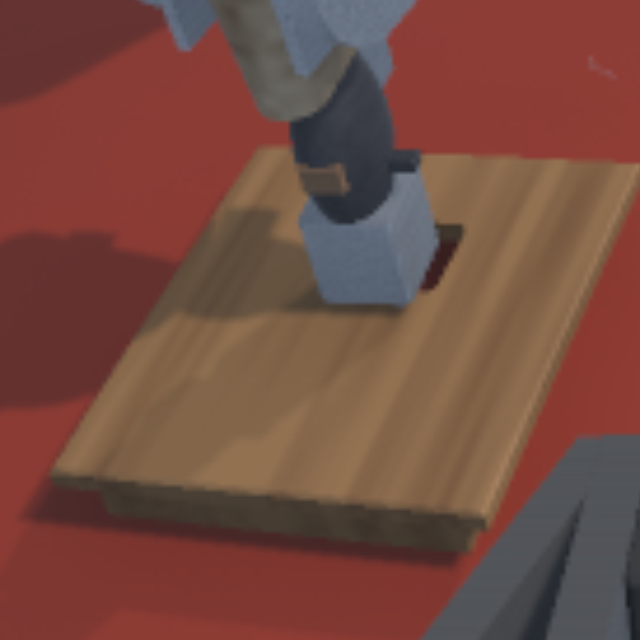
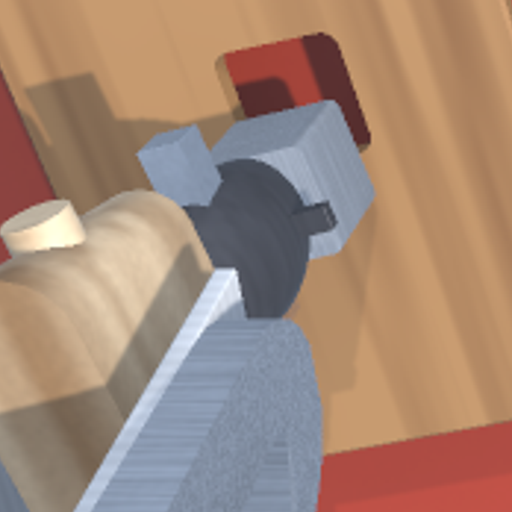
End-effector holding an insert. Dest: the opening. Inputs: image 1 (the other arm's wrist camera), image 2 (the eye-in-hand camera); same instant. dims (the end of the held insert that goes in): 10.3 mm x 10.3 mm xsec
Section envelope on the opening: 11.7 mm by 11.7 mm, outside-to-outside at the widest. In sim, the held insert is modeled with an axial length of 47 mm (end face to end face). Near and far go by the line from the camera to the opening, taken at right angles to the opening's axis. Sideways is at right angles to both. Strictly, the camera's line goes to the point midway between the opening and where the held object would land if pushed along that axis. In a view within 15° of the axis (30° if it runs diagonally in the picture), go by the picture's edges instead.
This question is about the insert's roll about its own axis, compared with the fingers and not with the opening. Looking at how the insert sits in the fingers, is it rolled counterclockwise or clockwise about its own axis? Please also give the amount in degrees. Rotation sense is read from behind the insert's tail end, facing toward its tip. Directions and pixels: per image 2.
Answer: Counterclockwise, 15.2°
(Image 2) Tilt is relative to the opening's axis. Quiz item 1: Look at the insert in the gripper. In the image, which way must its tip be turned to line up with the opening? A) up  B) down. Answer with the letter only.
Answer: B
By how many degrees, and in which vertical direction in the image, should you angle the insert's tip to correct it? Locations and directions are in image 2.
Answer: 2.4° down
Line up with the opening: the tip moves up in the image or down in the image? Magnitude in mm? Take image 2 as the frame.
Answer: Up, 4.8 mm
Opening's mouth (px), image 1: [400, 255]
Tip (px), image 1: [381, 272]
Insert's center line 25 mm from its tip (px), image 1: [326, 75]
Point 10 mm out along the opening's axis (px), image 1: [382, 178]
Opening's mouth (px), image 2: [293, 103]
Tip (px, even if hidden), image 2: [306, 159]
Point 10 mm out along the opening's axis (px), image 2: [253, 145]
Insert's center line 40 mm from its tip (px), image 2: [117, 407]
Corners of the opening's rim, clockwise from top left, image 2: [209, 56], [333, 29], [375, 149], [255, 174]
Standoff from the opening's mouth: 1.6 mm
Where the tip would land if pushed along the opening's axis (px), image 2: [312, 152]
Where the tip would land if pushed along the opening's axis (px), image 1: [384, 284]
